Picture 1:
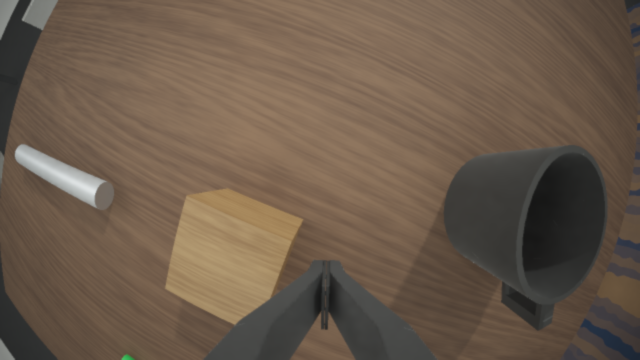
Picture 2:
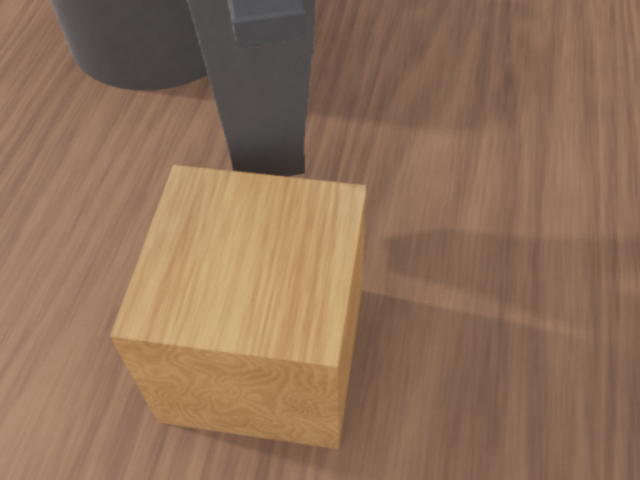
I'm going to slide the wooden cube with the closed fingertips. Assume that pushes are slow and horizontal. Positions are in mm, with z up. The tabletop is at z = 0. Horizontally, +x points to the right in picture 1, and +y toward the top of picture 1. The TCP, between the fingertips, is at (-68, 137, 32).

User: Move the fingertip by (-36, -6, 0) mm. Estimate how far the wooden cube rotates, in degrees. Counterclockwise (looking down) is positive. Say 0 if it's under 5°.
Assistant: -13
